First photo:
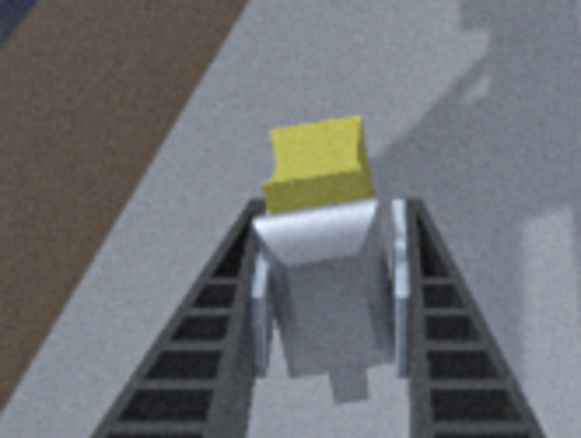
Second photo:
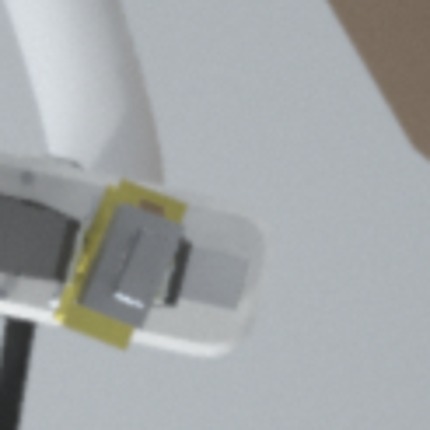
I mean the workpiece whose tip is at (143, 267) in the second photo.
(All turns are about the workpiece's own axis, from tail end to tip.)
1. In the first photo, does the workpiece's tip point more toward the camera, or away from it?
away
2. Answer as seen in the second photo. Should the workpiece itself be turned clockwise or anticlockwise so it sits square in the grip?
anticlockwise
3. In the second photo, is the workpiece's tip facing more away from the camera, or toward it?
toward
